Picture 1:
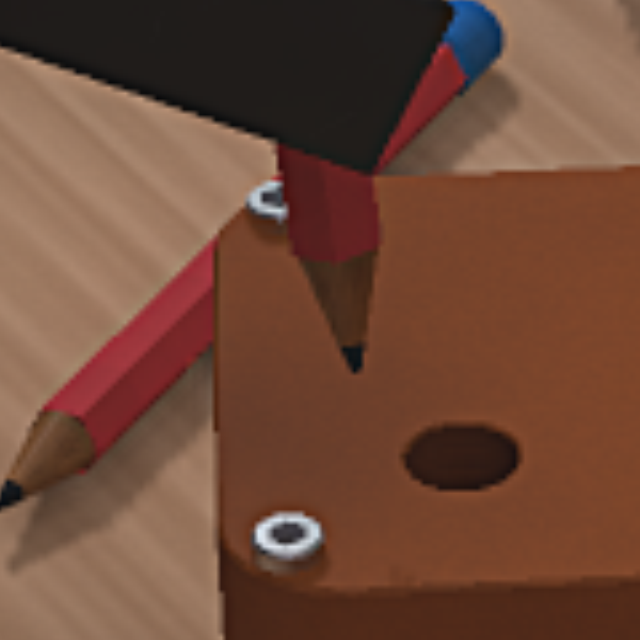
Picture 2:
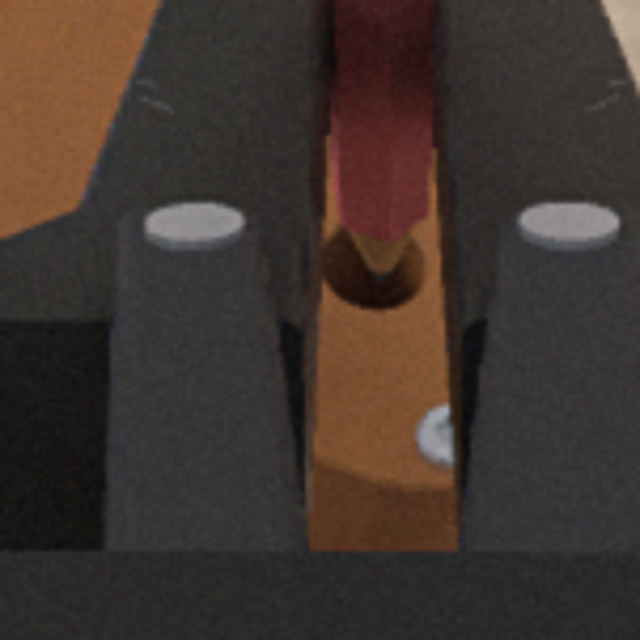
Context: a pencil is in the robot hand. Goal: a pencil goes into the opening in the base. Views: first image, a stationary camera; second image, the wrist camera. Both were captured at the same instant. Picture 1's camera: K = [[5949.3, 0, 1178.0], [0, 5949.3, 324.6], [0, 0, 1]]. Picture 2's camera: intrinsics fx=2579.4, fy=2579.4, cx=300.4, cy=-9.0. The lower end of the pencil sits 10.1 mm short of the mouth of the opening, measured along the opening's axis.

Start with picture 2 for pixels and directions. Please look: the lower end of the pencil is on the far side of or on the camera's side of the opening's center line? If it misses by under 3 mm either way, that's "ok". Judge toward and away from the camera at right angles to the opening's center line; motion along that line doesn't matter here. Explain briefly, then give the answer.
Picture 2: bottom at (381, 278), opening at (374, 263)
Picture 1: bottom at (356, 371), opening at (462, 455)
Let g be the gap along the axis, d the offset away from picture 2's camera, and s the offset to the right in picture 2
s ≈ 0.8 mm
In picture 2 it looks -1.0 mm out along the axis: 0.56 g + 0.83 d = -1.0
In picture 1 it looks 6.8 mm out along the axis: 0.81 g + 0.12 d - 0.58 s = 6.8
Solving: g = 10.2 mm, d = -8.1 mm
=> Camera's side
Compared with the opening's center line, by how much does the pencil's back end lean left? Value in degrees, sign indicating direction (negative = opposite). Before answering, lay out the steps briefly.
Bottom at (381, 278)
30 mm back along its center line: (380, 57)
If it were straight, that would be at (429, 40)
The difference has a component of 44.9 px left
At about 14.49 px/mm, that's 44.9 / 14.49 = 3.1 mm
Its back end leans asin(3.1 / 30) = 6° that way, so its bottom points right
=> +6
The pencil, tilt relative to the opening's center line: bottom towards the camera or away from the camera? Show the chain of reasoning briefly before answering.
Bottom at (381, 278)
30 mm back along its center line: (380, 57)
If it were straight, that would be at (429, 40)
The difference has a component of 23.9 px towards the camera
At about 11.23 px/mm, that's 23.9 / 11.23 = 2.1 mm
Its back end leans asin(2.1 / 30) = 4° that way, so its bottom points away from the camera
=> Away
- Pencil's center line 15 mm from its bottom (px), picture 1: (330, 200)
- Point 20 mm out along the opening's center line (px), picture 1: (454, 243)
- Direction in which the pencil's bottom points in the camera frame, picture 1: [0.06, 0.86, 0.51]
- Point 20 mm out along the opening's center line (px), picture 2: (402, 120)
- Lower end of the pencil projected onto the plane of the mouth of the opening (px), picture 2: (367, 347)
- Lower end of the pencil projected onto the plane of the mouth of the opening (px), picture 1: (361, 477)
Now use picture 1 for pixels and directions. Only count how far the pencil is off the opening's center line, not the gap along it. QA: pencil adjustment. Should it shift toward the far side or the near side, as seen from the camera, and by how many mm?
Far side, 2.3 mm
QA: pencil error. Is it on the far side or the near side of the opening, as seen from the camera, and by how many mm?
Near side, 2.3 mm
